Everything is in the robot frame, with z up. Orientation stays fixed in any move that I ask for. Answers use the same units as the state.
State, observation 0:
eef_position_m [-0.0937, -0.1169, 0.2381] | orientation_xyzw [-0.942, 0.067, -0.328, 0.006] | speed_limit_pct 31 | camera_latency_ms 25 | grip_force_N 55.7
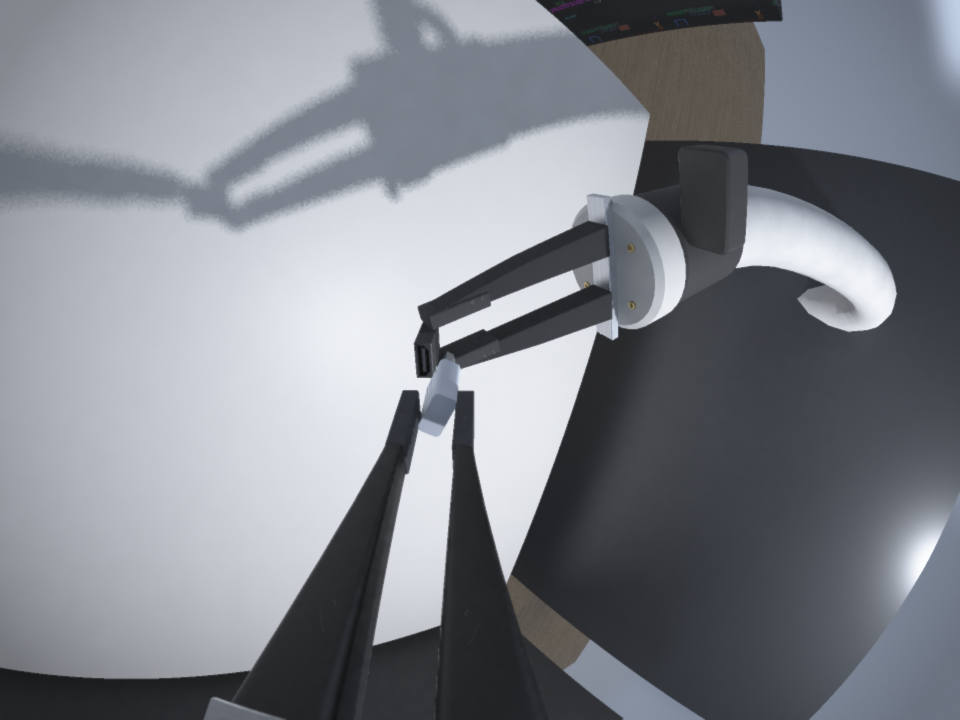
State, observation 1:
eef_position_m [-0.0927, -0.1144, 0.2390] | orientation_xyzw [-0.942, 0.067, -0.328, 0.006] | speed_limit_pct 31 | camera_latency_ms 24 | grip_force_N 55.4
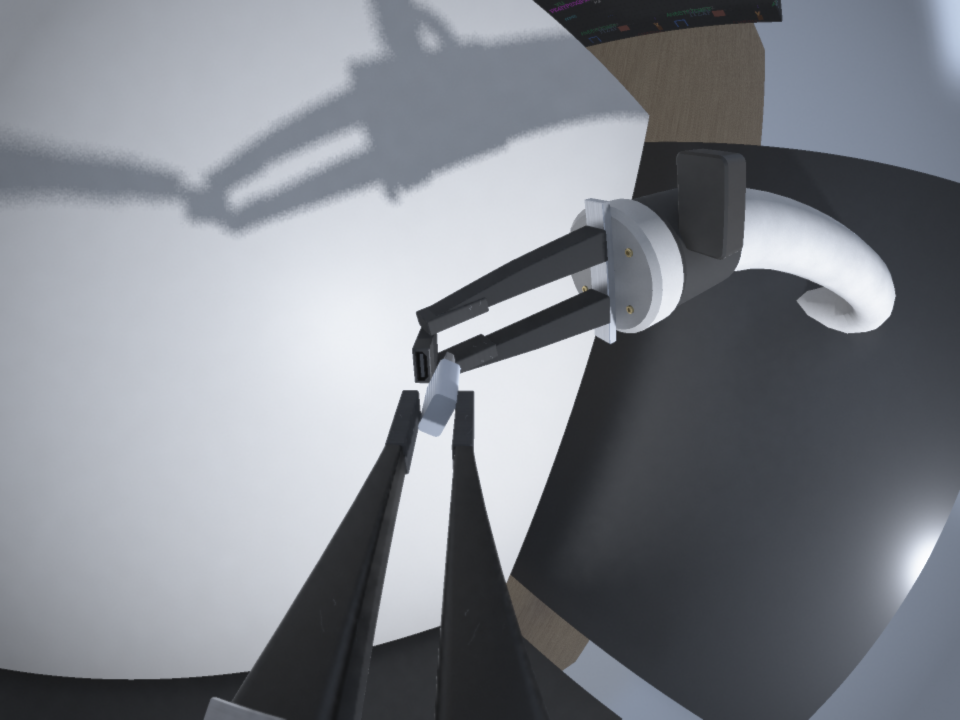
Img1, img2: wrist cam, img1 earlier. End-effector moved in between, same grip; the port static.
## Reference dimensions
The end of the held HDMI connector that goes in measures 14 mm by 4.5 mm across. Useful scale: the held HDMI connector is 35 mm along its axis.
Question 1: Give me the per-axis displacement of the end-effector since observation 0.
[0.0010, 0.0025, 0.0009]
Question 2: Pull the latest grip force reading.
55.4 N
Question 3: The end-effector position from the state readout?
[-0.0927, -0.1144, 0.2390]
